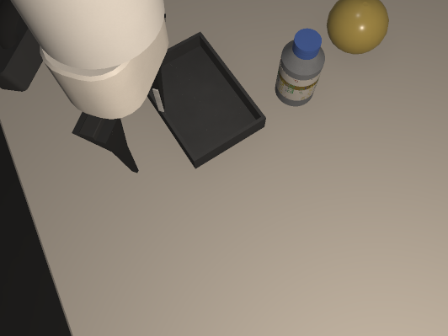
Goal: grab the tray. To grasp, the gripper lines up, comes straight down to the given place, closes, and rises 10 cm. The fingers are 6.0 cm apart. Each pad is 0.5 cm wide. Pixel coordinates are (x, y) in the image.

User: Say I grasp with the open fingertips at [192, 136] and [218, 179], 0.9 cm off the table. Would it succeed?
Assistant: Yes
